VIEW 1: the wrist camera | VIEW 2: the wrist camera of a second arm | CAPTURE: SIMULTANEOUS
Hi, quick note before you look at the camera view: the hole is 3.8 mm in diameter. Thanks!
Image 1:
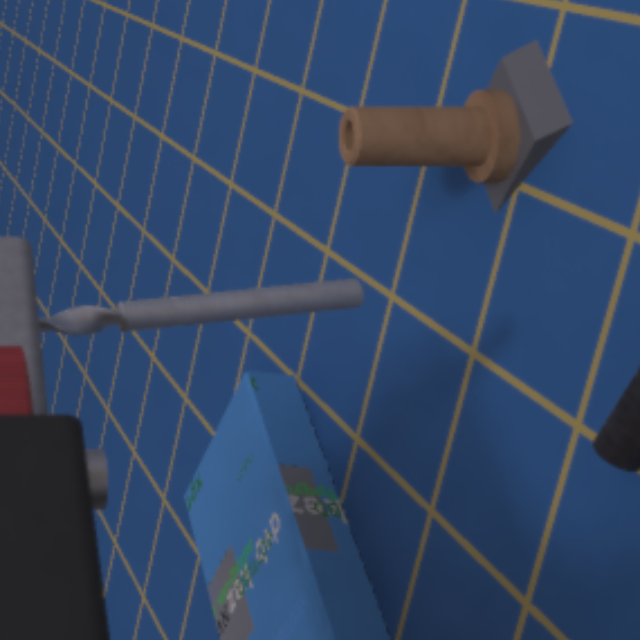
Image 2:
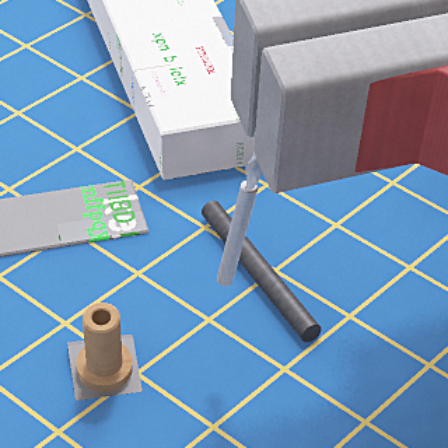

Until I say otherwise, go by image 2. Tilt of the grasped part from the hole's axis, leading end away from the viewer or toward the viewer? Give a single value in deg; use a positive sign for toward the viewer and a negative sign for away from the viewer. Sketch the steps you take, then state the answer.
Leading end at (224, 281)
30 mm back along its center line: (252, 174)
If it were straight, that would be at (230, 180)
The difference has a component of 7.0 px away from the viewer
At about 4.24 px/mm, that's 7.0 / 4.24 = 1.7 mm
Its tail end leans asin(1.7 / 30) = 3° that way, so its leading end points toward the viewer
So: 3
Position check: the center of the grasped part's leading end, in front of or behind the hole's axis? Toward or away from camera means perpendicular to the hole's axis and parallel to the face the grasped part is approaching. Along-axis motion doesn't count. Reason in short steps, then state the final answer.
Image 2: leading end at (224, 281), hole at (101, 316)
Image 1: leading end at (358, 292), hole at (347, 136)
Let g be the gap along the axis, d the offset away from image 2's camera, and s the offset to the right in image 2
s ≈ 24.1 mm
In image 2 it looks 5.4 mm out along the axis: 0.58 g + 0.81 d - 0.06 s = 5.4
In image 1 it looks -1.4 mm out along the axis: 0.95 g - 0.26 d - 0.17 s = -1.4
Solving: g = 4.3 mm, d = 5.4 mm
So: Behind
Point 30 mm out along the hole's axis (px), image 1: (103, 136)
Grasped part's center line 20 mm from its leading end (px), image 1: (183, 310)
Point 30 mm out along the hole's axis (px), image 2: (94, 219)
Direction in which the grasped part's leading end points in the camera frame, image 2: [-0.21, 0.61, 0.76]
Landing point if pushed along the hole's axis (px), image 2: (223, 294)
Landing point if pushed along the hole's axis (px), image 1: (399, 292)
